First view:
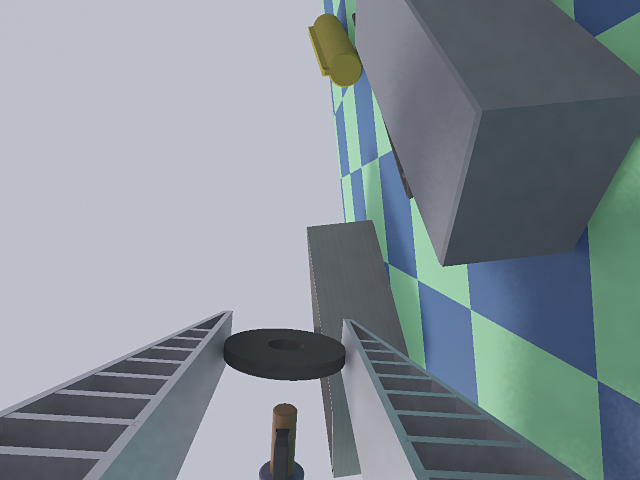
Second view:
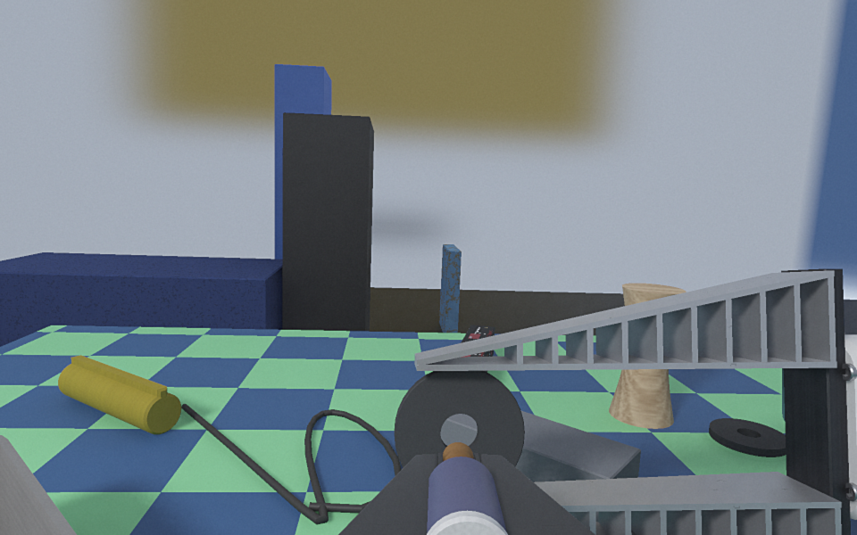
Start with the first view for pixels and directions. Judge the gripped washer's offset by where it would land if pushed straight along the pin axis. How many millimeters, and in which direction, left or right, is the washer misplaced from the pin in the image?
1.0 mm, left
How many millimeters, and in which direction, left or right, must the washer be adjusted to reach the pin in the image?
1.0 mm, right
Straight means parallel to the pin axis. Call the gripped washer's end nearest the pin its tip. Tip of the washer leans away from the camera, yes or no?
No
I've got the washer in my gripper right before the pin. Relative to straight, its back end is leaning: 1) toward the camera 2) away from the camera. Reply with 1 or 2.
2
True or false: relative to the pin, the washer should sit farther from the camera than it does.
True
